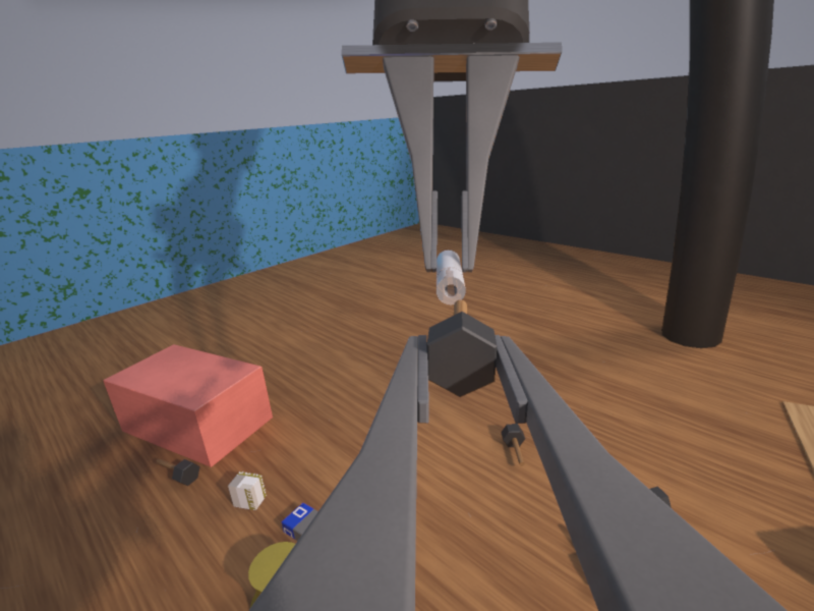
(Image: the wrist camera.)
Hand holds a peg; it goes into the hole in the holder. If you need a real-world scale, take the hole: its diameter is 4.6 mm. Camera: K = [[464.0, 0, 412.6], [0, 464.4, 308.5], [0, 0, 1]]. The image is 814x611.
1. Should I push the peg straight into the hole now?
No. Tilt the peg's tail end 3° right, pivoting on its tip. Shift the peg 2.5 mm left and 1.1 mm away from the camera. Then push it straight in.
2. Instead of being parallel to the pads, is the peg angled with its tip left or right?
Right
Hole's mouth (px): (450, 291)
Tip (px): (460, 306)
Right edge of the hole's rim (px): (457, 290)
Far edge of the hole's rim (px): (451, 297)
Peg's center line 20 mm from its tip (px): (460, 330)
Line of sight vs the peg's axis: 20°
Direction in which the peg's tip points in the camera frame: [0.09, -0.35, 0.93]
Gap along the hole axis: 20.7 mm
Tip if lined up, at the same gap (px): (452, 310)
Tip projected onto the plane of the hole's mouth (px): (457, 287)
